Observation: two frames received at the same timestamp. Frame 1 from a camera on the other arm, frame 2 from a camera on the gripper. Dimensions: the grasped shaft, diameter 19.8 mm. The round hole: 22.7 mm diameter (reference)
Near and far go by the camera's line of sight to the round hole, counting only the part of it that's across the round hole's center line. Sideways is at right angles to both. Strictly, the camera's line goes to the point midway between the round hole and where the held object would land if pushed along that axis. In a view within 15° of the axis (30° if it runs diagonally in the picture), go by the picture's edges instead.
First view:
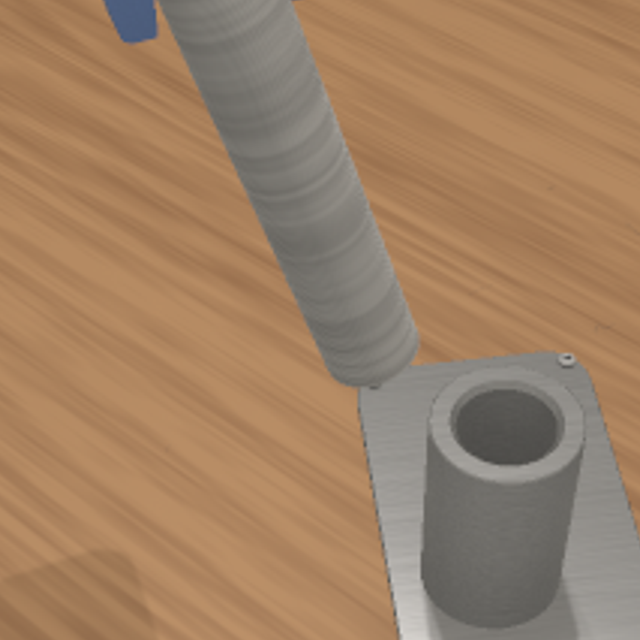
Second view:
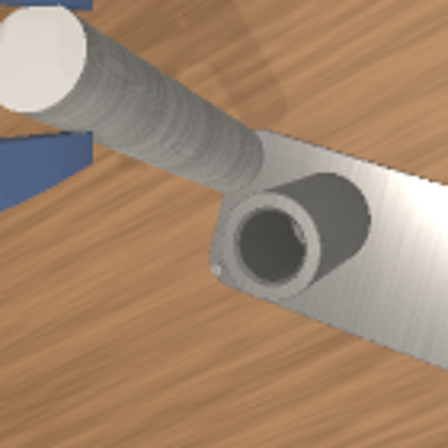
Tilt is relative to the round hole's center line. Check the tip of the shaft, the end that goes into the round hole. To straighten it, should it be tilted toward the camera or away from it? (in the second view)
Toward the camera

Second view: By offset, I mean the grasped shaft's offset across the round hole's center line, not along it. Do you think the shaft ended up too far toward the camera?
Yes

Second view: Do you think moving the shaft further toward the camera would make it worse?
Yes

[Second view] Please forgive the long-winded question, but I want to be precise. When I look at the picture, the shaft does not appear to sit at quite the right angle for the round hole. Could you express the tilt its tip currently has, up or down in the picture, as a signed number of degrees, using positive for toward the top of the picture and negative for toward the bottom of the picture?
-13°

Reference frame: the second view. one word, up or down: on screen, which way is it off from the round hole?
up

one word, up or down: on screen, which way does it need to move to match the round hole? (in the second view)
down
